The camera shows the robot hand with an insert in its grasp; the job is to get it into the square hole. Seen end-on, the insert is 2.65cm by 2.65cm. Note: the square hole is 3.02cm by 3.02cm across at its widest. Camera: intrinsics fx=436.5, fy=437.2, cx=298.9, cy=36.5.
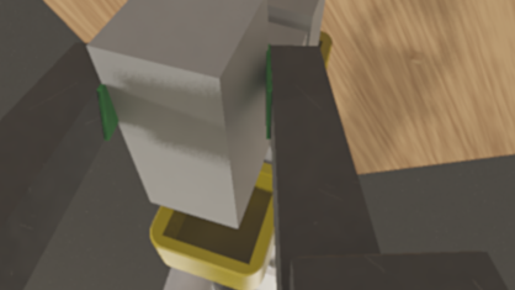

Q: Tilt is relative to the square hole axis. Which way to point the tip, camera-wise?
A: Away from the camera.
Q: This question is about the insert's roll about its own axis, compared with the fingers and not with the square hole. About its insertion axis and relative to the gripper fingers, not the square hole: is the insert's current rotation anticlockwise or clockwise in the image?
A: clockwise
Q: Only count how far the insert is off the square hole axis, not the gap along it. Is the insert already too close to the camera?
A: No
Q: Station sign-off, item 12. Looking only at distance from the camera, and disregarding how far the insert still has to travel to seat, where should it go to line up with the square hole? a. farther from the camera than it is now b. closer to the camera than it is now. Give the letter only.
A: b
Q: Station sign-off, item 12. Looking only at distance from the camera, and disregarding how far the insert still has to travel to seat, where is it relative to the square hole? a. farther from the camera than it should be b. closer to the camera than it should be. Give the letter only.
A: a
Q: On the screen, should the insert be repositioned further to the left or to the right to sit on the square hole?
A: It should be repositioned further to the right.
